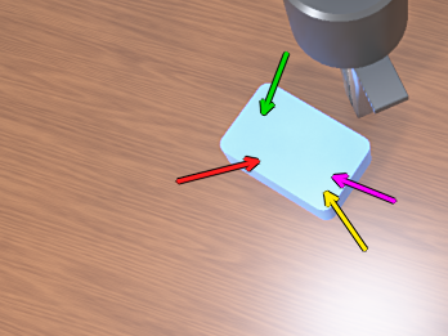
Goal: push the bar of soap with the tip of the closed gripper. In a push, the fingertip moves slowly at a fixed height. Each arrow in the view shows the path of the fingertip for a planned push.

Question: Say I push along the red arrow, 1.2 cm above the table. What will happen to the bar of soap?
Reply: It slides, and turns clockwise by about 5° (seen from above).
